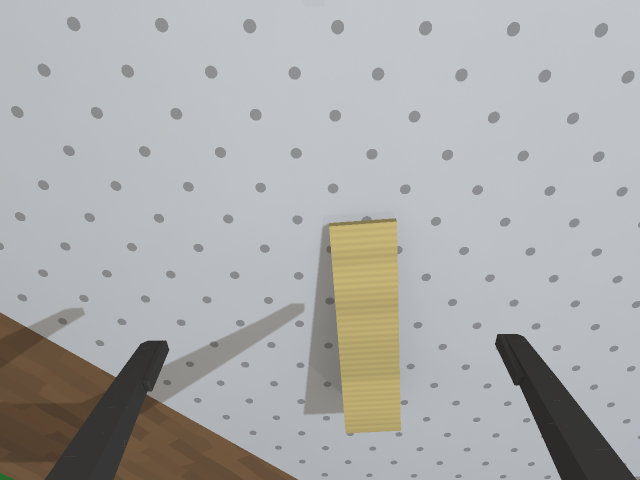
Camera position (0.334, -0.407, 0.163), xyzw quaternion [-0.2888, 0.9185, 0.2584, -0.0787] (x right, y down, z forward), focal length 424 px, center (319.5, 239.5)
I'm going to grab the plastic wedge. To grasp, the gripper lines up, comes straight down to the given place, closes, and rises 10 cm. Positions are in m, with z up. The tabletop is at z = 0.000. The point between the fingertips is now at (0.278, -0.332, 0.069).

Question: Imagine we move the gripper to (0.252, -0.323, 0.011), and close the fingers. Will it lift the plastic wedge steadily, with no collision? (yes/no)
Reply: no

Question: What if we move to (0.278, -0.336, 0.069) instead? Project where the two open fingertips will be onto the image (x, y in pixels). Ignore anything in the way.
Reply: (174, 336) and (505, 330)

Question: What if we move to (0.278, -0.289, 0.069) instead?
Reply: (117, 416) and (403, 411)
